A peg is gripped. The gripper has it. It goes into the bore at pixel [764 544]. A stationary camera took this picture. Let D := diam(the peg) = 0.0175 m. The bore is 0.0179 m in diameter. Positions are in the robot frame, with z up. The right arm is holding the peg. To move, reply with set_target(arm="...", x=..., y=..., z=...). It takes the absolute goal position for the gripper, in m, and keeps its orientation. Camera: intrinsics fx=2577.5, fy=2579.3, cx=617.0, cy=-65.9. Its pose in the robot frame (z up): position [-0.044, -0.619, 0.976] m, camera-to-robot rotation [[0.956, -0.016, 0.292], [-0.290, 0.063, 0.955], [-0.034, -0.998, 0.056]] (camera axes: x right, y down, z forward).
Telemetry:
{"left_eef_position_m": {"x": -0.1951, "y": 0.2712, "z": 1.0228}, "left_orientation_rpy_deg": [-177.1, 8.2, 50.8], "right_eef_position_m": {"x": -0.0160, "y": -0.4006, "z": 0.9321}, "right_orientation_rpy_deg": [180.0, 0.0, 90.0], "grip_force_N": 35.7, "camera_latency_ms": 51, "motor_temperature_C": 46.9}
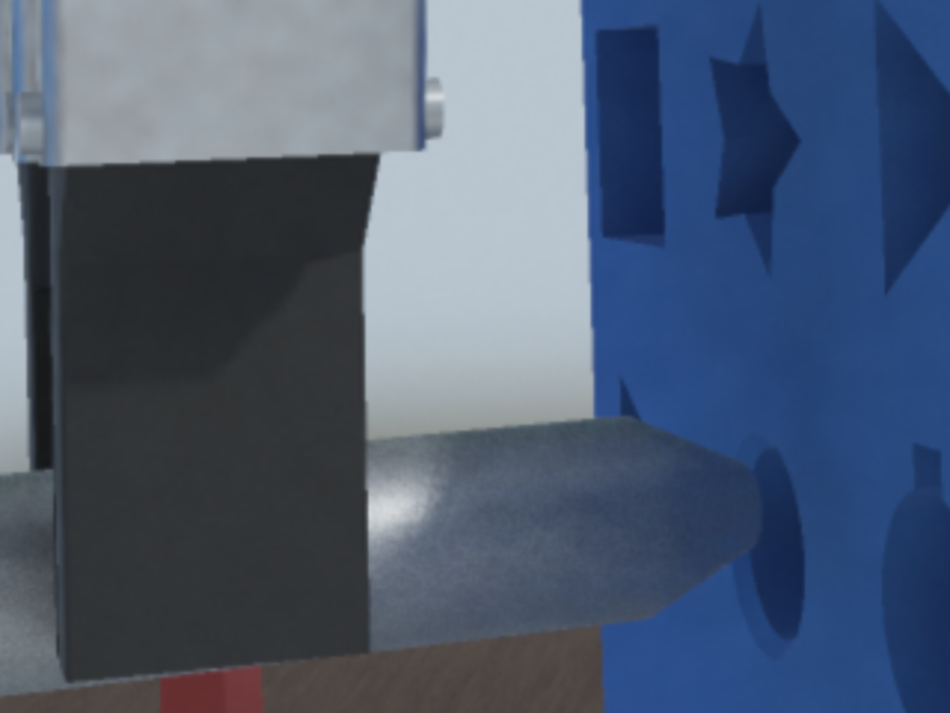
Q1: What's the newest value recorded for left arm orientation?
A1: [-177.1, 8.2, 50.8]
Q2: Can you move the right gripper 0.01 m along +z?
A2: set_target(arm="right", x=-0.0160, y=-0.4006, z=0.9421)
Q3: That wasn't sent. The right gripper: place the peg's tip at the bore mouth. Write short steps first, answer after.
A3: Now at {"x": -0.0160, "y": -0.4006, "z": 0.9321}
Move by {"x": 0.0058, "y": 0.0120, "z": -0.0059}
x: -0.0160 + 0.0058 = -0.0102
y: -0.4006 + 0.0120 = -0.3886
z: 0.9321 - 0.0059 = 0.9262
=> set_target(arm="right", x=-0.0102, y=-0.3886, z=0.9262)
